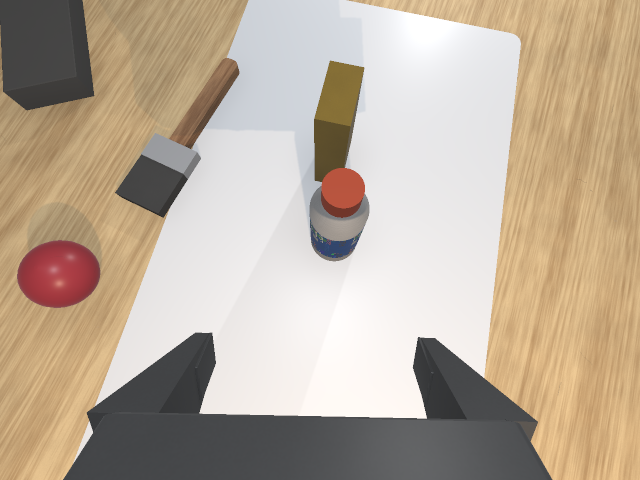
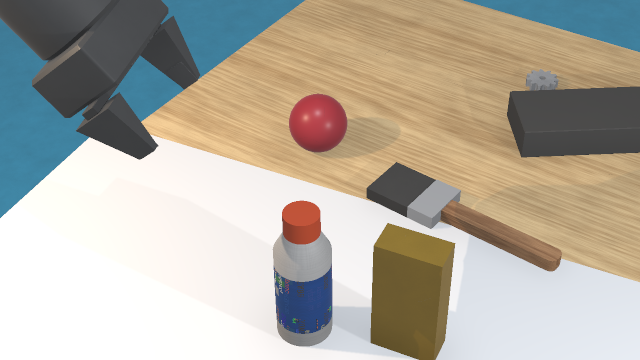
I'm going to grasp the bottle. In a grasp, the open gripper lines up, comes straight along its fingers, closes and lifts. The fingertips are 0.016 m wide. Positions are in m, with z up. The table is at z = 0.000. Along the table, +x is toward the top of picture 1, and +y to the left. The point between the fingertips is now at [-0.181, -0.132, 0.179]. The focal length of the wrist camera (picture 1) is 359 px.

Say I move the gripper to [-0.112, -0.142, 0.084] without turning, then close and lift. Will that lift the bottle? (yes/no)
no

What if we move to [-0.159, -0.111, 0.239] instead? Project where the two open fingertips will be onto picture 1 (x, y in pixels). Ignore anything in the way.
[80, 265] and [392, 273]

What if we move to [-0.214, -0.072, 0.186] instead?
[35, 443] and [261, 448]
